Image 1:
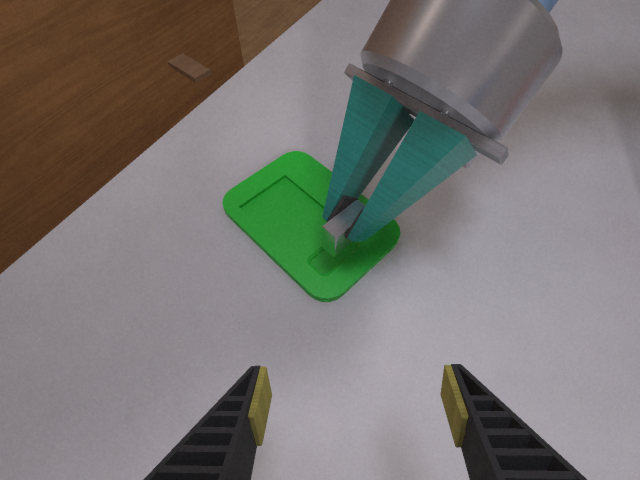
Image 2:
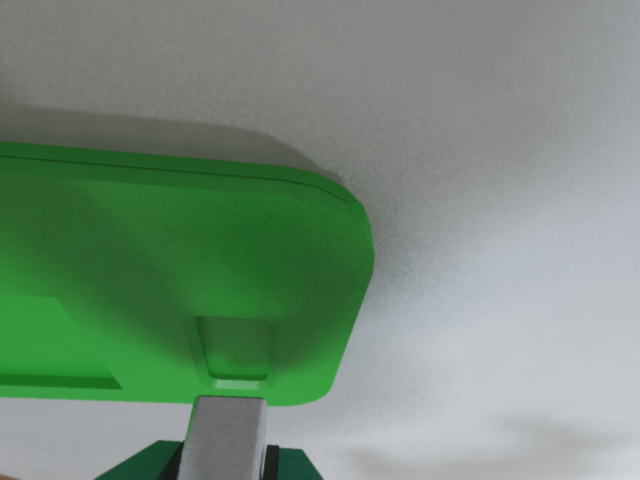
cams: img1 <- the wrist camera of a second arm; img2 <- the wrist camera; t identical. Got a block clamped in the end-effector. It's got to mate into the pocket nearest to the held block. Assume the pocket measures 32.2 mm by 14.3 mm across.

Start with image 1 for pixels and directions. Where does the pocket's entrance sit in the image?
[334, 252]
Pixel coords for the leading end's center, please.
[343, 237]
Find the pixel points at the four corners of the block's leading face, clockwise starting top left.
[321, 245], [352, 220], [365, 230], [333, 256]
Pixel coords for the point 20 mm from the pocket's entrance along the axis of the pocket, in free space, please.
[335, 235]
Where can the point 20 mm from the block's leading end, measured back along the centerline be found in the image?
[347, 218]
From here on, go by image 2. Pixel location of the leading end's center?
[235, 426]
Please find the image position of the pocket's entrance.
[234, 358]
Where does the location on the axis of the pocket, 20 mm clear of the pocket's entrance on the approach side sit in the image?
[219, 461]
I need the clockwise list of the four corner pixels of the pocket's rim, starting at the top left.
[191, 320], [268, 324], [266, 387], [209, 385]
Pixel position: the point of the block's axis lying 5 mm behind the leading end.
[230, 456]
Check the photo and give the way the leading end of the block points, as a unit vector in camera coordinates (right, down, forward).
[0.00, -0.73, 0.68]
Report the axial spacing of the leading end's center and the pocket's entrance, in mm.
15 mm
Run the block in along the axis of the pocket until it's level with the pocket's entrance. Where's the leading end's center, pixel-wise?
[245, 349]
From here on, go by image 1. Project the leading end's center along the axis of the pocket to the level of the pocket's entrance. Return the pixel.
[341, 250]
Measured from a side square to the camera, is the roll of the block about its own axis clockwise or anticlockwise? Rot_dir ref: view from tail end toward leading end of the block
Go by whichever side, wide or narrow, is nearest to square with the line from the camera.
clockwise
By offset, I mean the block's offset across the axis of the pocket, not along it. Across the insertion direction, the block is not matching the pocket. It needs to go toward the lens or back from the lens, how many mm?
Toward the lens, 2 mm.
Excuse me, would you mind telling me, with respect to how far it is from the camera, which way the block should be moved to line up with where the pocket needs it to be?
Nearer the camera
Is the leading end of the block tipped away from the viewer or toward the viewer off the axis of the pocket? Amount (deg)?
toward, 2 degrees
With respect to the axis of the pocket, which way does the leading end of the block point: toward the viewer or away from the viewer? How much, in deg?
toward, 2 degrees
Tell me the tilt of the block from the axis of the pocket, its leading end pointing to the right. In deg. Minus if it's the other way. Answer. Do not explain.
-1
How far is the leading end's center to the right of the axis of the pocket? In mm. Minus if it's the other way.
5
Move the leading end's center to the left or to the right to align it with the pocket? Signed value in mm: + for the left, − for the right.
5
